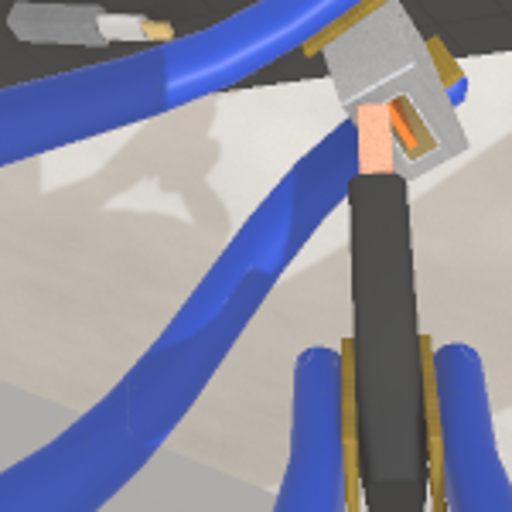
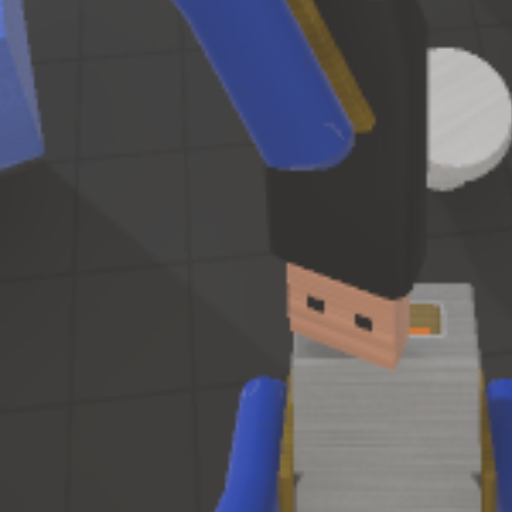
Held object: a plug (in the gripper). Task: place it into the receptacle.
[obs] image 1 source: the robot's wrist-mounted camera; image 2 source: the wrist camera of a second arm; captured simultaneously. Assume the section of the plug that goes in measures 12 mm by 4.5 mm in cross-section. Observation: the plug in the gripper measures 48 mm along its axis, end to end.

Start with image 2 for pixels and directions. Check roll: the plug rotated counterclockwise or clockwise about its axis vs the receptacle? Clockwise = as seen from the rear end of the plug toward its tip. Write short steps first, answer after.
Across its tip, its midline runs from [297, 313] to [402, 354]
Matched to the receptacle, that would run from [292, 333] to [405, 334]
So it's rolled about 23° clockwise
So: clockwise

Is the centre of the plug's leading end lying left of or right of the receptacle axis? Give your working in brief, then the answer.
Tip at [349, 333], receptacle at [385, 319]
Gap along the axis ≈ 1.5 mm
Pushed straight in, it lands at [349, 346]
Its miss has a component of 36.3 px left
Scale that way ≈ 9.32 px/mm
Offset = 36.3 / 9.32 = 3.9 mm
So: left

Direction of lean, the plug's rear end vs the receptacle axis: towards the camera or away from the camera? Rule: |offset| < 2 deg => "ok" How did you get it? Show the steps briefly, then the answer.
Tip at [349, 333]
30 mm back along its center line: [343, 116]
If it were straight, that would be at [344, 68]
The difference has a component of 39.8 px towards the camera
At about 5.45 px/mm, that's 39.8 / 5.45 = 7.3 mm
Its rear end leans asin(7.3 / 30) = 14° that way, so its tip points away from the camera
So: towards

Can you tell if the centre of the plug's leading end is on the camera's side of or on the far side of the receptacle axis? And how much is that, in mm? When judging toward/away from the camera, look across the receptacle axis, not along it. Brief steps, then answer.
Image 2: tip at [349, 333], receptacle at [385, 319]
Image 1: tip at [374, 132], receptacle at [407, 127]
Let g be the gap along the axis, d the offset away from image 2's camera, and s the offset to the right in image 2
s ≈ -3.9 mm
In image 2 it looks -1.3 mm out along the axis: 0.79 g + 0.62 d + 0.01 s = -1.3
In image 1 it looks -4.6 mm across the axis (right is positive): 0.99 d + 0.17 s = -4.6
Solving: g = 1.5 mm, d = -4.0 mm
So: camera's side, 4.0 mm

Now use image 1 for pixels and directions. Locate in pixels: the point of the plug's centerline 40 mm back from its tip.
[391, 432]

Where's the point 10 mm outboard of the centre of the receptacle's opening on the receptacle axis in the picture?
[429, 183]

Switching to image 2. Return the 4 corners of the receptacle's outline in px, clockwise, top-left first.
[329, 304], [440, 304], [442, 335], [328, 335]

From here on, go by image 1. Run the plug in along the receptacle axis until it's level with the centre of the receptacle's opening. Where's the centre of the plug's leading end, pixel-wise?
[371, 124]

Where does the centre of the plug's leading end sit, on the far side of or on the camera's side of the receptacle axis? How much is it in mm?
camera's side, 3.1 mm

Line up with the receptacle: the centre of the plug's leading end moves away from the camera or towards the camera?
away
